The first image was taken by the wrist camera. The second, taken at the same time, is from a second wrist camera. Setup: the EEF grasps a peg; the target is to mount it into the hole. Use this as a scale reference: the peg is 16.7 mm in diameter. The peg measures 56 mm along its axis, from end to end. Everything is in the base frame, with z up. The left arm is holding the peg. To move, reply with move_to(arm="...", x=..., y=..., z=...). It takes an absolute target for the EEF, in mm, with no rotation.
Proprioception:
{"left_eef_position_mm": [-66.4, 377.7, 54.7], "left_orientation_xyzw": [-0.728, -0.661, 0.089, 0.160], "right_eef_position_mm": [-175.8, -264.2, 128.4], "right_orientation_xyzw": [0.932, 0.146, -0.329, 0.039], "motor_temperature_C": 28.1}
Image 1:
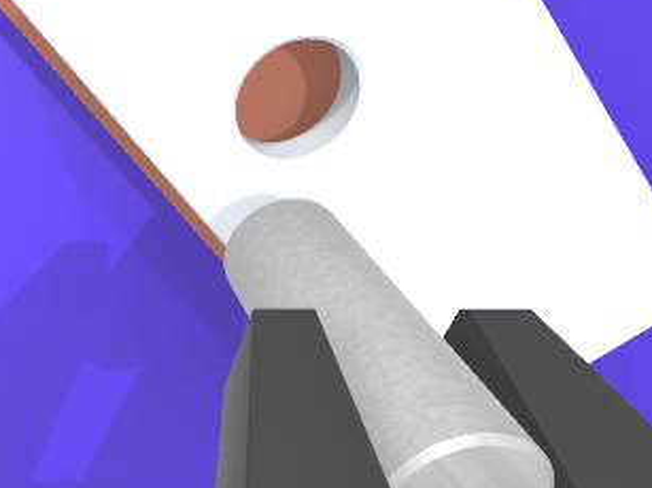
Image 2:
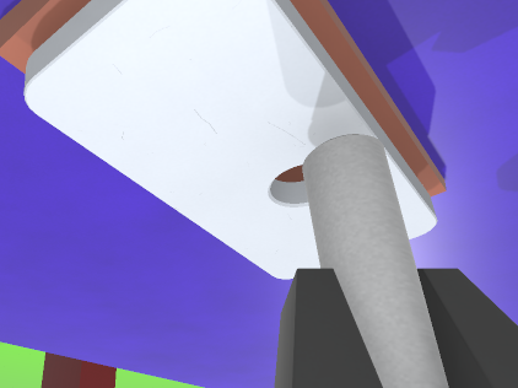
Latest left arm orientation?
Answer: [-0.728, -0.661, 0.089, 0.160]
